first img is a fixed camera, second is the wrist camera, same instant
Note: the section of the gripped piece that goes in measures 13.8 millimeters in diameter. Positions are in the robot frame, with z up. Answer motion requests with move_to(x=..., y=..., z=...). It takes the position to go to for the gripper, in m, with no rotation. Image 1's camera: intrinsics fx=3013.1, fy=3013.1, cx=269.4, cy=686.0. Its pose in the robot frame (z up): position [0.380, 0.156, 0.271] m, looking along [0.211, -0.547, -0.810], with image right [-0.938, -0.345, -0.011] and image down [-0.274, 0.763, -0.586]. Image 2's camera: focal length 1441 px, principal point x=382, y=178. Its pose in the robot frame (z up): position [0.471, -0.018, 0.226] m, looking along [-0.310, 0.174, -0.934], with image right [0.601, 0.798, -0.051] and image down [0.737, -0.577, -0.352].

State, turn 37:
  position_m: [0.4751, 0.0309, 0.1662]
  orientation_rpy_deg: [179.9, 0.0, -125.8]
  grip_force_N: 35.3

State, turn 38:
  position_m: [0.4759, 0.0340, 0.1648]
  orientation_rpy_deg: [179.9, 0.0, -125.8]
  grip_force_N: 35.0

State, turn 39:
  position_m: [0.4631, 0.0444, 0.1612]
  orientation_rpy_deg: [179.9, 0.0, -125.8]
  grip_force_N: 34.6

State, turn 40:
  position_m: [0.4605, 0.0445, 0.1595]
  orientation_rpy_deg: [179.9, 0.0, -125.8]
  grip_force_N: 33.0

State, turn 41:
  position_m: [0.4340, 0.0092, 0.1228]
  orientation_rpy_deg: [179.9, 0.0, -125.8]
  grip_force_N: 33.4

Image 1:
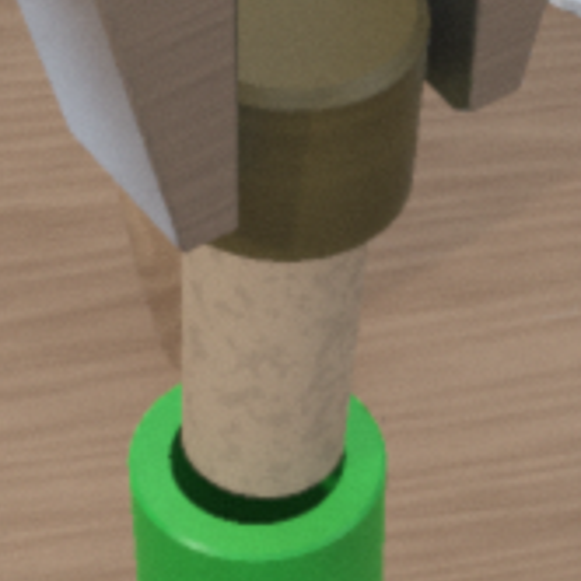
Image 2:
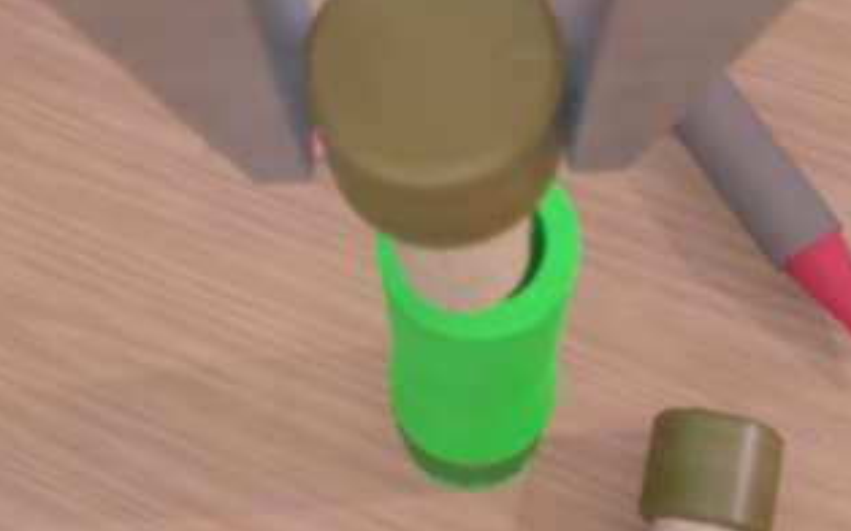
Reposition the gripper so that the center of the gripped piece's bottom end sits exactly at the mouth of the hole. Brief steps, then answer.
Now at [0.4340, 0.0092, 0.1228]
Move by [-0.0002, 0.0019, -0.0005]
x: 0.4340 - 0.0002 = 0.4338
y: 0.0092 + 0.0019 = 0.0111
z: 0.1228 - 0.0005 = 0.1223
Final answer: move_to(x=0.4338, y=0.0111, z=0.1223)
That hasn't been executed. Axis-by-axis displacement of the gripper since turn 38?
[-0.0419, -0.0248, -0.0420]
